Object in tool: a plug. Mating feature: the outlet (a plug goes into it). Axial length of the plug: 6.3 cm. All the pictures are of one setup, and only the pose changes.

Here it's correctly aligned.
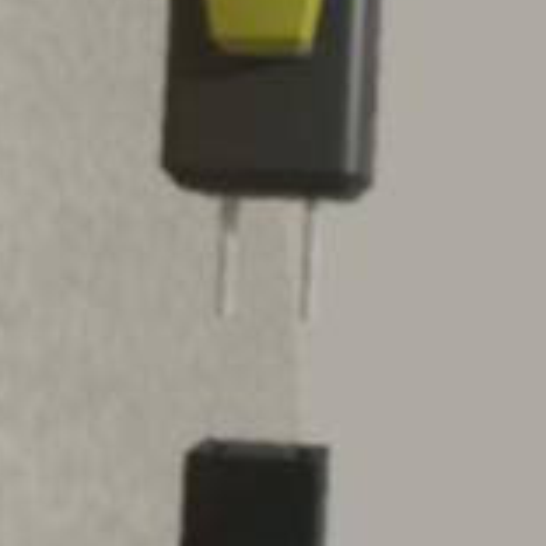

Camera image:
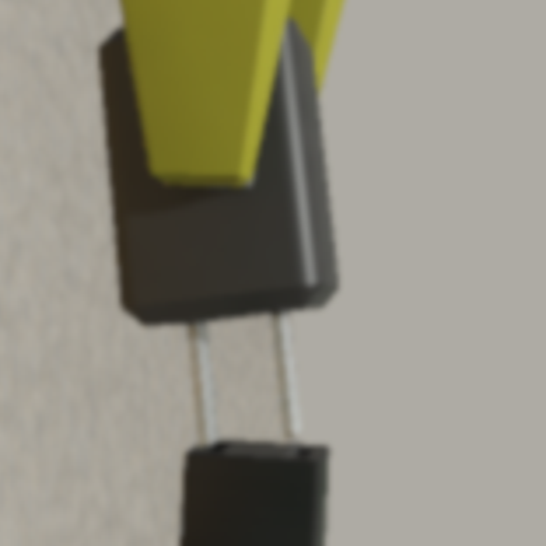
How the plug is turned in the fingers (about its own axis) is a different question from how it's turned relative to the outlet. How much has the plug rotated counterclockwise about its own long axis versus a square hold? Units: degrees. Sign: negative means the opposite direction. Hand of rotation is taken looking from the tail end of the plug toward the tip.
0.2
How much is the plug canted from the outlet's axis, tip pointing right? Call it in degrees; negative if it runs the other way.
8.7
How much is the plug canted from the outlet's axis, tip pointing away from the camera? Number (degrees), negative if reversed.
-4.8
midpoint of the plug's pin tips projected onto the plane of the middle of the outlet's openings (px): (250, 450)
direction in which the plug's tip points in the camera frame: [0.12, 0.99, -0.11]
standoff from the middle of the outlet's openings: 0.001 m

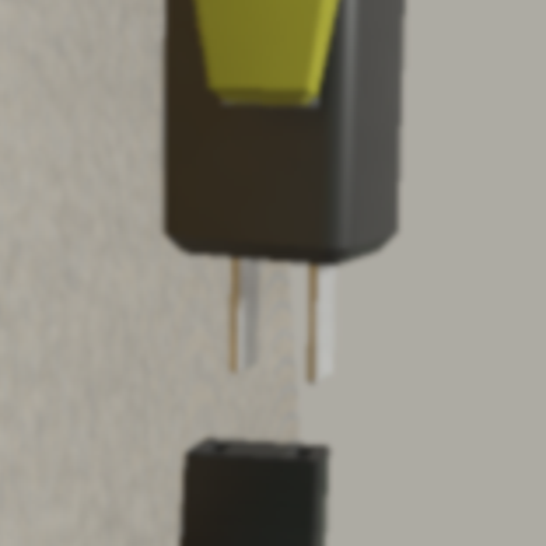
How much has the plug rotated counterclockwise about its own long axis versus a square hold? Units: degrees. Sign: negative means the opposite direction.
-15.7
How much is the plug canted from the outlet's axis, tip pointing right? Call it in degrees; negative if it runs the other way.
1.7
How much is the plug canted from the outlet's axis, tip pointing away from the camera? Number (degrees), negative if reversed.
8.4
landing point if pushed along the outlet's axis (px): (277, 449)
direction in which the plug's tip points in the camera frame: [-0.03, 0.99, 0.11]
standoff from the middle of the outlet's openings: 0.011 m

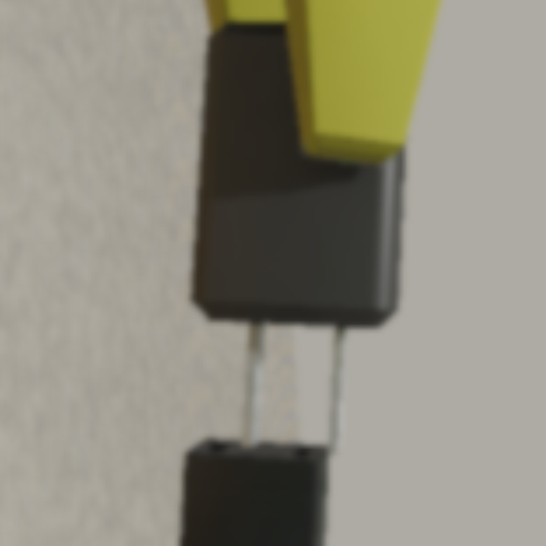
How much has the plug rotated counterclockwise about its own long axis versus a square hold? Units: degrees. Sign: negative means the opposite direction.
-21.2
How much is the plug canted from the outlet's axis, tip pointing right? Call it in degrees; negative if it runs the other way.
-0.5
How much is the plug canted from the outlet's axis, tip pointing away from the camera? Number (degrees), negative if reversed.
-3.0
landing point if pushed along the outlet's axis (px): (292, 450)
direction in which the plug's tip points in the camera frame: [-0.05, 0.99, -0.09]
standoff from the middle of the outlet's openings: 0.000 m
